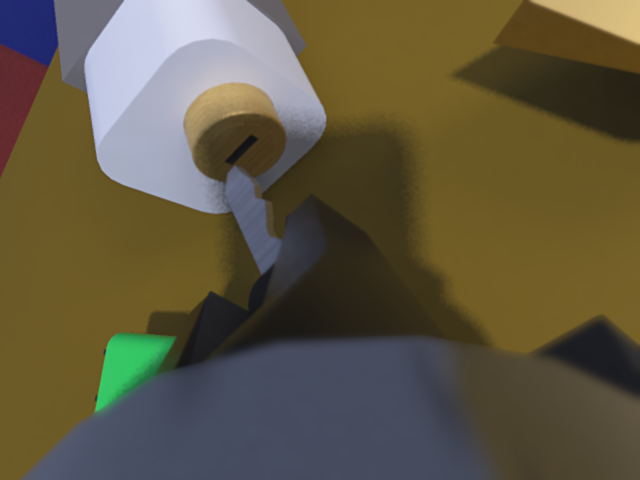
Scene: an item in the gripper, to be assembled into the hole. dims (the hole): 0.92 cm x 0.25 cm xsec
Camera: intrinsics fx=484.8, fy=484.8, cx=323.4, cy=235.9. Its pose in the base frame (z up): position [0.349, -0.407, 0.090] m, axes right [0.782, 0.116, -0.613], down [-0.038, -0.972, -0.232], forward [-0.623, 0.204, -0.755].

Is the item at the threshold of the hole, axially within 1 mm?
no
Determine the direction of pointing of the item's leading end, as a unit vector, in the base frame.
[-0.58, 0.81, 0.12]
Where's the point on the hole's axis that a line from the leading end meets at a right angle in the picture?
[248, 169]
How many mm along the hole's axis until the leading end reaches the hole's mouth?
6 mm
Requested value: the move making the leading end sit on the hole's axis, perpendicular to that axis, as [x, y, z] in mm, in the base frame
[1.3, 0.9, -2.4]
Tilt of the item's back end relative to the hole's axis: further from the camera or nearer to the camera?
further
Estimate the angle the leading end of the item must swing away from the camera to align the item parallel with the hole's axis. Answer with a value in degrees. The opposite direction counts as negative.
5
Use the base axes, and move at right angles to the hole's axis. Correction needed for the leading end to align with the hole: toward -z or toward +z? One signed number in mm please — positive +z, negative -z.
-2
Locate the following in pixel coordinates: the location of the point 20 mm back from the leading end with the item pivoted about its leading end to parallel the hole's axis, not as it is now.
[261, 245]
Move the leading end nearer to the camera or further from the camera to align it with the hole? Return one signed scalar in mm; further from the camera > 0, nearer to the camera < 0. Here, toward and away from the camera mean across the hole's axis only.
1
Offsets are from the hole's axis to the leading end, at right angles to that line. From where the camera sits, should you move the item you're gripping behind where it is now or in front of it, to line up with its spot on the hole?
Behind
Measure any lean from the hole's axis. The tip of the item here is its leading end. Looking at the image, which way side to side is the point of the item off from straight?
Left
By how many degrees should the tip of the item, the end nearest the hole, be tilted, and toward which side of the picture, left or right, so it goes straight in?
5° to the right
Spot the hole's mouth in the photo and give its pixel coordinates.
[241, 150]
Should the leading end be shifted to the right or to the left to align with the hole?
right
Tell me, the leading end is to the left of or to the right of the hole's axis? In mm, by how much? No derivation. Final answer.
left, 3 mm
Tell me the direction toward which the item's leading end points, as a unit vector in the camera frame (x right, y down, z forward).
[-0.43, -0.79, 0.43]
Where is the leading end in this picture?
[234, 170]
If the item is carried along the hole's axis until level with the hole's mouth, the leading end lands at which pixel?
[228, 151]
